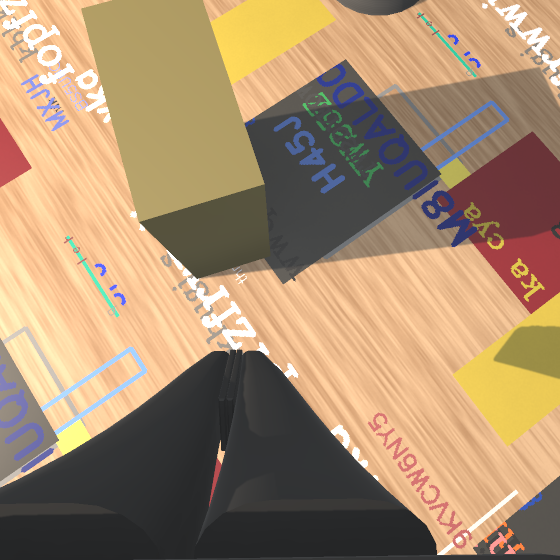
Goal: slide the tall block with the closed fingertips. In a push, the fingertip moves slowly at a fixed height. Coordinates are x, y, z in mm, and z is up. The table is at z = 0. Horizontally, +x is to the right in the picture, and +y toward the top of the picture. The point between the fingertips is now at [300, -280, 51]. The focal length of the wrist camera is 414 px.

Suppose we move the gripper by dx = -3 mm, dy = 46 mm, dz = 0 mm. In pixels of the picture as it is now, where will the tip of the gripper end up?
[229, 188]

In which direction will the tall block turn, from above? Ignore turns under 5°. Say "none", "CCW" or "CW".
CCW
